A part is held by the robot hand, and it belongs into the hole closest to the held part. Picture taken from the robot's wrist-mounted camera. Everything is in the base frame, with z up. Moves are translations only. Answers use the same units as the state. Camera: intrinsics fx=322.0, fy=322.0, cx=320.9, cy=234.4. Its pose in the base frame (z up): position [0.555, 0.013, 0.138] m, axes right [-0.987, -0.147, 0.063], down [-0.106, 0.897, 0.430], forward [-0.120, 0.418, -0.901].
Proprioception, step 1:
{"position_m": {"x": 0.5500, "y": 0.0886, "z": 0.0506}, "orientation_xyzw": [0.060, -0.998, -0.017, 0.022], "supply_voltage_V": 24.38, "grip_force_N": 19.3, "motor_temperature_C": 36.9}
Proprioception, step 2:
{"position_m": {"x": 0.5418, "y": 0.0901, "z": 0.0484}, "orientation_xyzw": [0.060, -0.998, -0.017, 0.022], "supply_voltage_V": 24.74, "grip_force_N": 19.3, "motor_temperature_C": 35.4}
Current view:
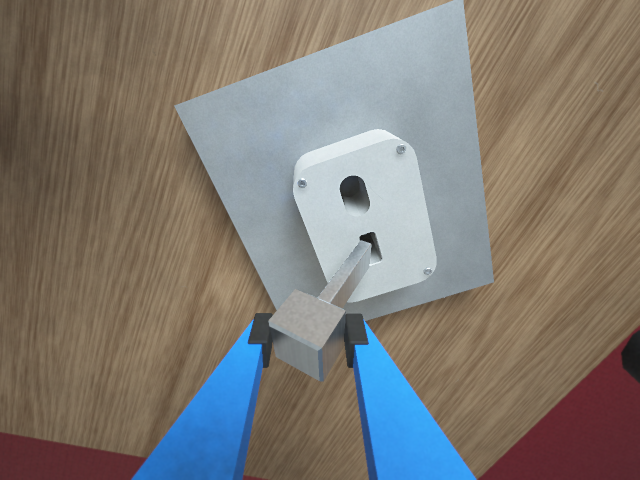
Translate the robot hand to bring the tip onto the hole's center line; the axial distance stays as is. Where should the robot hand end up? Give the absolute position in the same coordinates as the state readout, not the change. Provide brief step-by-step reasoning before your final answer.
Now at {"x": 0.5418, "y": 0.0901, "z": 0.0484}
Move by {"x": -0.0039, "y": 0.0006, "z": 0.0000}
x: 0.5418 - 0.0039 = 0.5379
y: 0.0901 + 0.0006 = 0.0907
z: 0.0484 + 0.0000 = 0.0484
Final answer: {"x": 0.5379, "y": 0.0907, "z": 0.0484}
